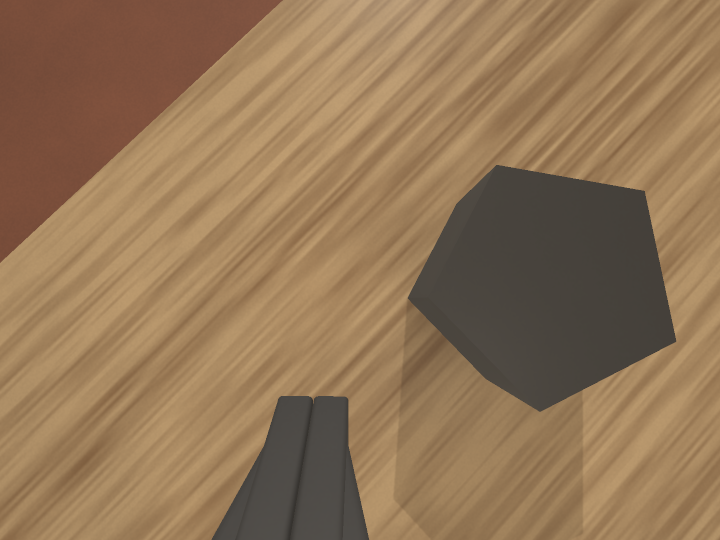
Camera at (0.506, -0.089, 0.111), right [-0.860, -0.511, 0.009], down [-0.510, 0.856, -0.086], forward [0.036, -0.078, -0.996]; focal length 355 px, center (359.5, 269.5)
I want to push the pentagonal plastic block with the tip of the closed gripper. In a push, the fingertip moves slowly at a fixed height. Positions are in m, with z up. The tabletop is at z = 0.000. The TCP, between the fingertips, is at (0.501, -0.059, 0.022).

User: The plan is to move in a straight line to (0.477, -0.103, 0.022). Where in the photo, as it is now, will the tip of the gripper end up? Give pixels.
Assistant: (486, 314)

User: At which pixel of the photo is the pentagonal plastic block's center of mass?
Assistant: (523, 282)

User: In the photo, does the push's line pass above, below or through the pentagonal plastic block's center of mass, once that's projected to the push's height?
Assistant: Through it

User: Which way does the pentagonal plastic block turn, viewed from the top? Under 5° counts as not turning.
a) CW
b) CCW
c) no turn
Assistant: c
